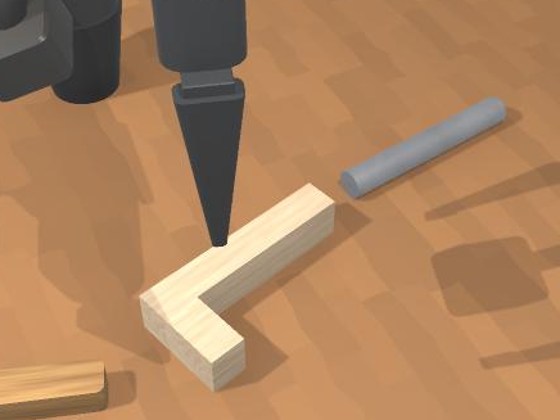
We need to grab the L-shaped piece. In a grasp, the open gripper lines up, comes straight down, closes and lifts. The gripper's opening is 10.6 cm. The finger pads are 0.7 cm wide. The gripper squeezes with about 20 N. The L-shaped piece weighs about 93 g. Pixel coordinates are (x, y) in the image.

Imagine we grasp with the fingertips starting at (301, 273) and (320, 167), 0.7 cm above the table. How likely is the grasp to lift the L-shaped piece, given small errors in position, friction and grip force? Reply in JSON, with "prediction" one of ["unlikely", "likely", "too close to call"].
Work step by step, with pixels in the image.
Way in: clear.
The fingers overlap it by 2.4 cm from their tips.
They meet a corner or a slope.
That's too steep for friction to hold.
Answer: {"prediction": "unlikely"}
